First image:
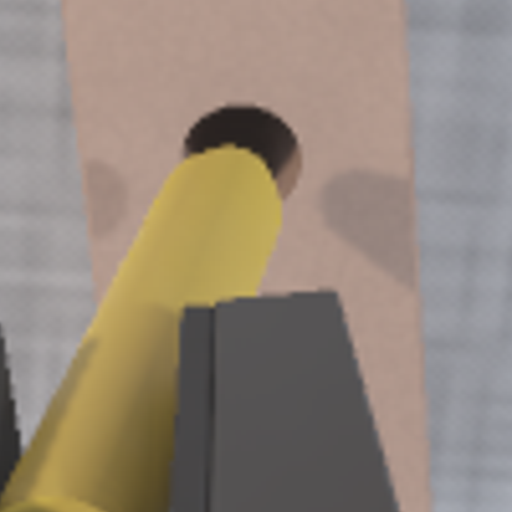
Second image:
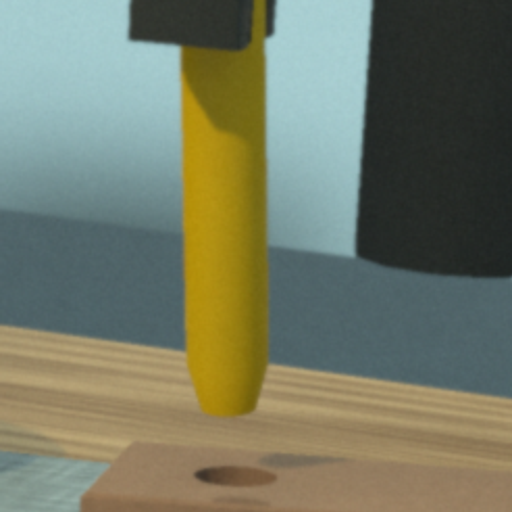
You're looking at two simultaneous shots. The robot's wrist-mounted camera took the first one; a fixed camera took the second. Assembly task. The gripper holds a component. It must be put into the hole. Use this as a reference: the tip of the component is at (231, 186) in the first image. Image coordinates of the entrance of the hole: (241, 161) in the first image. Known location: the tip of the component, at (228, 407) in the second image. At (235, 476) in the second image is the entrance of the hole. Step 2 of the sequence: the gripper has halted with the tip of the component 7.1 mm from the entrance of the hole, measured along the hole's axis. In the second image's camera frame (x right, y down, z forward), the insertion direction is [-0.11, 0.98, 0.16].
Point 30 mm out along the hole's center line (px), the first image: (240, 352)
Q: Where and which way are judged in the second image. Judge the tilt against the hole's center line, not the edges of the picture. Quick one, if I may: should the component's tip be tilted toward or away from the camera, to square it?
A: Toward
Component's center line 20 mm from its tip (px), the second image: (225, 212)
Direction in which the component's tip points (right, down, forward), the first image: [0.07, -0.43, 0.90]
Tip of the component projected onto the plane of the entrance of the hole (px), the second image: (224, 476)
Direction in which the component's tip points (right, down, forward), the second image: [-0.07, 0.95, 0.30]
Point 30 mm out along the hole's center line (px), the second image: (255, 178)
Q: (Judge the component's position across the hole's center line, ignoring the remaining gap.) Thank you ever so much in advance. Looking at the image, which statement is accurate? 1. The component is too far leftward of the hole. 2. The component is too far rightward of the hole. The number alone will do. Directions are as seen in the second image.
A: 1
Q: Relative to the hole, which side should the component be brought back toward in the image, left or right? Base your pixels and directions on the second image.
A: Right
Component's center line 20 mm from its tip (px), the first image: (180, 299)
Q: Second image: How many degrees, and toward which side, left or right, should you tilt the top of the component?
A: 4 degrees, right
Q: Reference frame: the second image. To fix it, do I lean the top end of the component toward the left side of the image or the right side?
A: Right side
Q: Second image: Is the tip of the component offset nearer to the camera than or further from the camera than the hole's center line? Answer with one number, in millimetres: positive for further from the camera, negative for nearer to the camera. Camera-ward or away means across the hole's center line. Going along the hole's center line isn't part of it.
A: -0.4
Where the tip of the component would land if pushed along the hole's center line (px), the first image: (232, 147)
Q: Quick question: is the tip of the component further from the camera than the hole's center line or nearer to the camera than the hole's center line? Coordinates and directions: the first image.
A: Nearer
